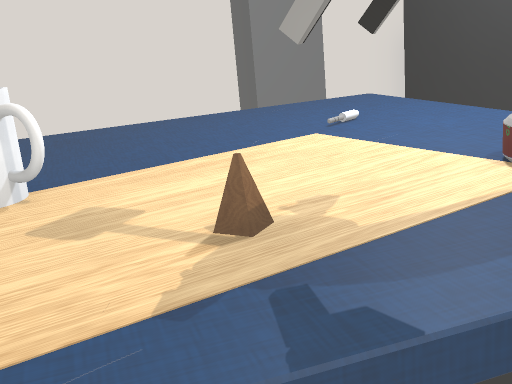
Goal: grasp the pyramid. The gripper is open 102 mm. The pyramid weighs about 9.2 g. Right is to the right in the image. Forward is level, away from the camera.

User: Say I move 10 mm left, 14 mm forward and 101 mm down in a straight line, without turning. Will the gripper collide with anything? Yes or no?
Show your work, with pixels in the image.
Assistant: Path of the gripper's tip: [334, 31] to [322, 207]
Height above the table: 116 mm to 15 mm
Nothing is in the way.
Answer: No
